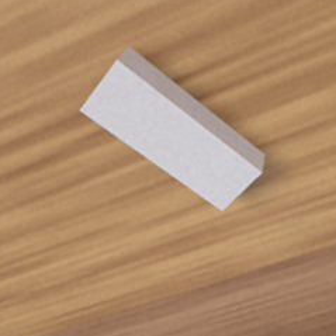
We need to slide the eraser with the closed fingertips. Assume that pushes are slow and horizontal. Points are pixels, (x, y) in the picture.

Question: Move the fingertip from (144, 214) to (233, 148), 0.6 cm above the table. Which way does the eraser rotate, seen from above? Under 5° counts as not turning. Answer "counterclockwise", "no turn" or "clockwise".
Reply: counterclockwise
